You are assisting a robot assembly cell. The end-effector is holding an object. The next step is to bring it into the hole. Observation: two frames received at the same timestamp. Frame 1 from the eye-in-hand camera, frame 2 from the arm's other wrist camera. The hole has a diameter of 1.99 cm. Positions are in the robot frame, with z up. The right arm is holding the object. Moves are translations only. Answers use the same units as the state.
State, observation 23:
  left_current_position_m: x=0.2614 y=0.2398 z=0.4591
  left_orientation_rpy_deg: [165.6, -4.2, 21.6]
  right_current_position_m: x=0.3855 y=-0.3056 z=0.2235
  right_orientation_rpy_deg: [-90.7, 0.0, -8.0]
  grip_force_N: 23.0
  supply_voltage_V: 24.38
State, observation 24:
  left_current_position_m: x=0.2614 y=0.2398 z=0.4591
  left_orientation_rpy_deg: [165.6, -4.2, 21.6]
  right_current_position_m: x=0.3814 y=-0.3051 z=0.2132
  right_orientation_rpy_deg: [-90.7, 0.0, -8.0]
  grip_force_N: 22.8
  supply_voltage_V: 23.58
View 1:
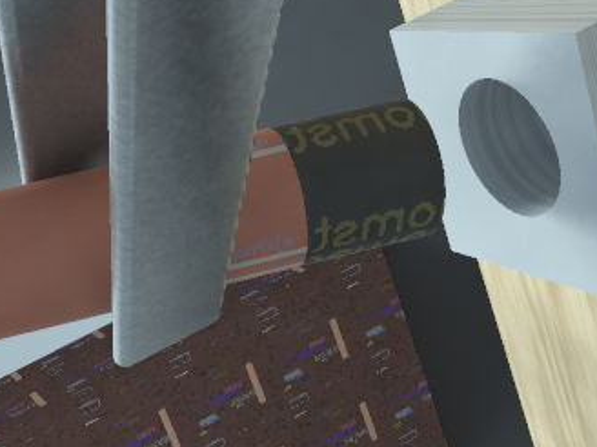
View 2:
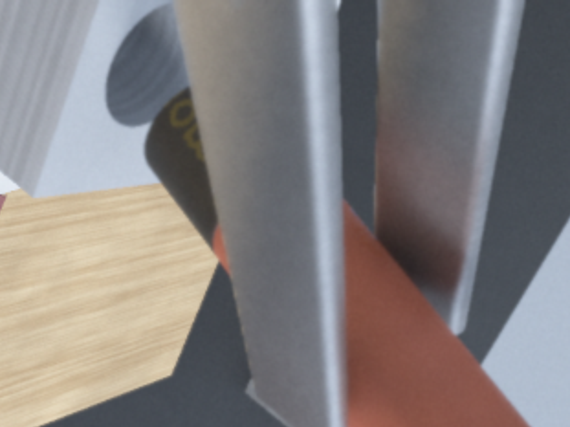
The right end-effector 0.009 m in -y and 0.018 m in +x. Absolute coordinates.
x=0.3994 y=-0.3141 z=0.2132

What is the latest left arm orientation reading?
[165.6, -4.2, 21.6]

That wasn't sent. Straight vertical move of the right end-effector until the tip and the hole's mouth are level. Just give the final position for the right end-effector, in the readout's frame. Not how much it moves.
x=0.3814 y=-0.3051 z=0.2011
